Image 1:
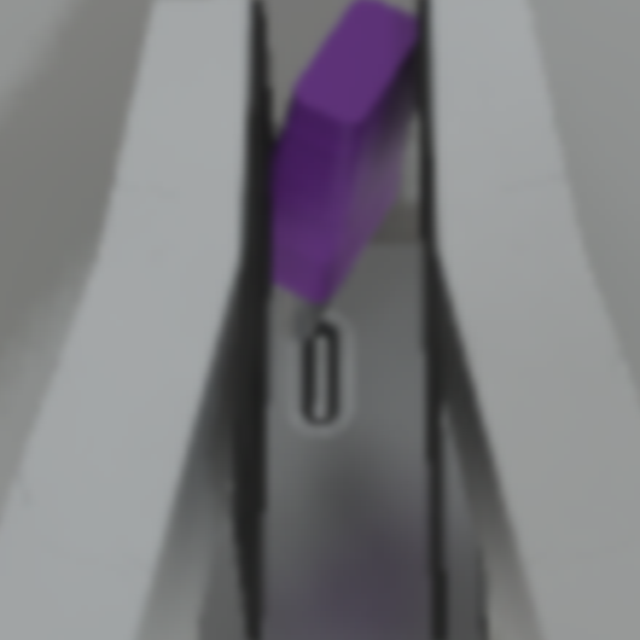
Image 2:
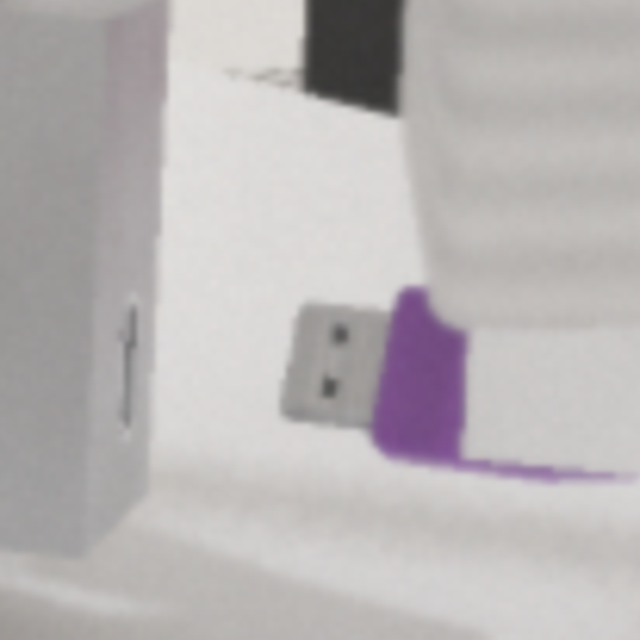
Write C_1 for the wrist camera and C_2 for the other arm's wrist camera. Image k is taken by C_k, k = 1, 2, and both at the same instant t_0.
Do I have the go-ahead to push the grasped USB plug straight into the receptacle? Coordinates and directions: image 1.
Not yet. Swing the grasped USB plug's back end 8° left, pivoting on its leading end. Turn it 26° counterclockwise, as seen from its back end. Shift the grasped USB plug 0.0016 m farther from the camera. Then slide it straight in.

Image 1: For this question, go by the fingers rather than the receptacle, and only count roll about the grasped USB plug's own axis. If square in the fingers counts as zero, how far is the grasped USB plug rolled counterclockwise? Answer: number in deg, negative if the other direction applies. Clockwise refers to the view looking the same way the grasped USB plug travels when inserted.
-26

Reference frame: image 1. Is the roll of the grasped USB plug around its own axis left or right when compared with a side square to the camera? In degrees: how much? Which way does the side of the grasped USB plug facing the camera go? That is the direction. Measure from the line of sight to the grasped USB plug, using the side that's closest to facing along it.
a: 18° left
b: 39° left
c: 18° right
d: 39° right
a

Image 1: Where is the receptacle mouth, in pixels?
(320, 372)

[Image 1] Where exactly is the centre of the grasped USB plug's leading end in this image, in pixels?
(314, 295)

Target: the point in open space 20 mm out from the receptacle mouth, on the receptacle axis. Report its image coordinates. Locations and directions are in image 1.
(308, 194)

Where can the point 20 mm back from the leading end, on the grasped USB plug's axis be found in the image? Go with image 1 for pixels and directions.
(350, 101)

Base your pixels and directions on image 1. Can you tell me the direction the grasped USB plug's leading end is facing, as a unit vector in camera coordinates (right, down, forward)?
[-0.11, 0.71, 0.70]

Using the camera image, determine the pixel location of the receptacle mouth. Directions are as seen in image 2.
(128, 367)

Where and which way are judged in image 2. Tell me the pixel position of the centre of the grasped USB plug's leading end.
(293, 359)

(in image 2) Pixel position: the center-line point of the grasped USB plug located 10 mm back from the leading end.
(435, 377)

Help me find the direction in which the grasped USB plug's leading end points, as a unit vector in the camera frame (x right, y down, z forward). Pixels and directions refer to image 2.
[-0.92, -0.09, 0.38]

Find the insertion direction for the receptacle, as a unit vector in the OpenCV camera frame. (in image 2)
[-0.97, -0.08, 0.24]

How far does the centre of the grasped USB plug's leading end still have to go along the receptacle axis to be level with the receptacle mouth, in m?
0.0113 m

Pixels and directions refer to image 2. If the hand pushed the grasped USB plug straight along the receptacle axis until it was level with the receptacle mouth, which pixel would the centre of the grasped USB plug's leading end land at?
(129, 343)

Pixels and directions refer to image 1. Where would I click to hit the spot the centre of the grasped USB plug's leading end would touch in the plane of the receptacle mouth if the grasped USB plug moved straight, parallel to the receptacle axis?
(321, 392)
